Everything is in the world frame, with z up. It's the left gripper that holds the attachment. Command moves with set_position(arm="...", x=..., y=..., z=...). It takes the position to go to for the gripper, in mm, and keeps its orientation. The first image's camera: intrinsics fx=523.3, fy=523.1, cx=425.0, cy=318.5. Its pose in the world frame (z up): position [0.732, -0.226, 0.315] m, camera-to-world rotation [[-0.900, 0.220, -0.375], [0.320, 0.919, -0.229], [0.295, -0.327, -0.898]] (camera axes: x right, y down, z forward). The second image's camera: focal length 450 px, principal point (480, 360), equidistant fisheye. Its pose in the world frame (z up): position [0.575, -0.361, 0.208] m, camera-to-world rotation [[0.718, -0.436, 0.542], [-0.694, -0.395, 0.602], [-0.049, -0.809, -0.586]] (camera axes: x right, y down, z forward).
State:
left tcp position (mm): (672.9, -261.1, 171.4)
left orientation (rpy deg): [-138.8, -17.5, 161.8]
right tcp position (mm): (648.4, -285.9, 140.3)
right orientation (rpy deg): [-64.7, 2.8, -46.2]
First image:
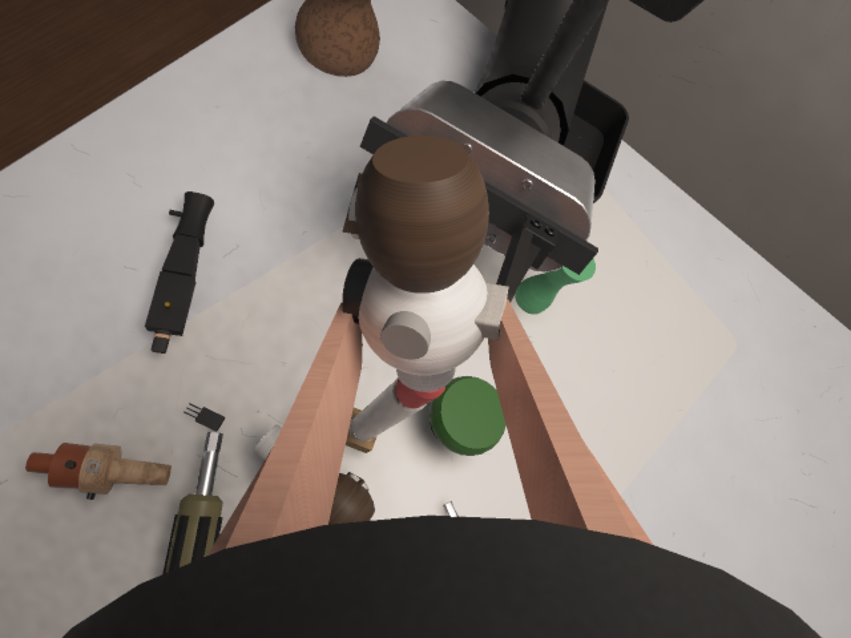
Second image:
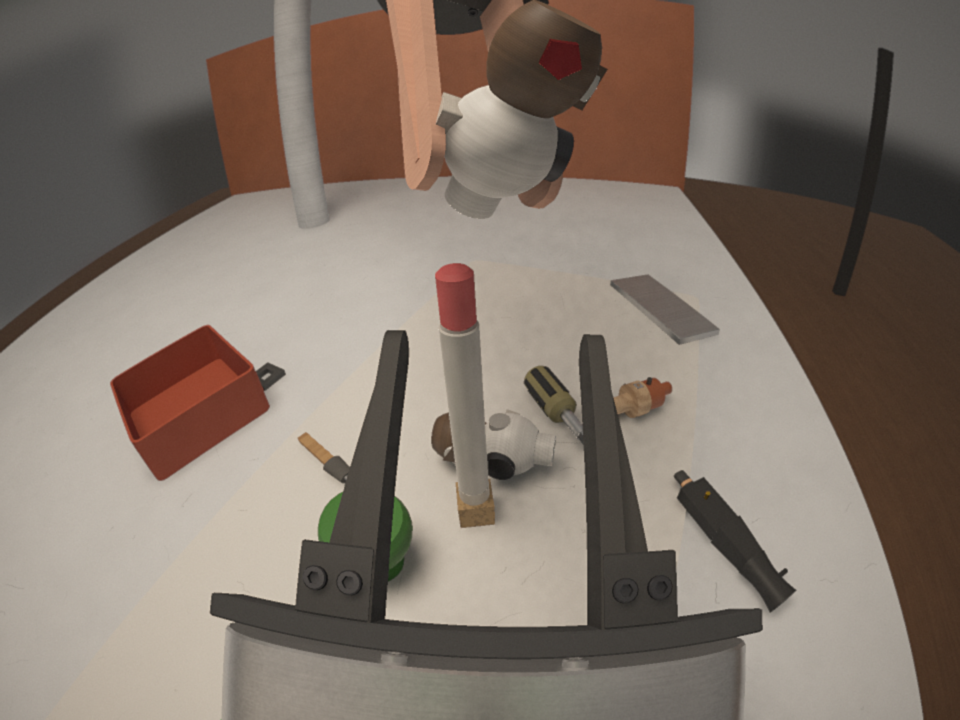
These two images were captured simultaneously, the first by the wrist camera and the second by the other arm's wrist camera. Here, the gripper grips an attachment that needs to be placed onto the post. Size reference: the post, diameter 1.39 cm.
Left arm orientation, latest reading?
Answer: [-138.8, -17.5, 161.8]

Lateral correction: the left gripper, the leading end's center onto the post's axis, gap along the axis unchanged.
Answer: set_position(arm="left", x=664.3, y=-260.7, z=171.4)

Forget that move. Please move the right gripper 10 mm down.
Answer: set_position(arm="right", x=648.4, y=-285.9, z=130.3)
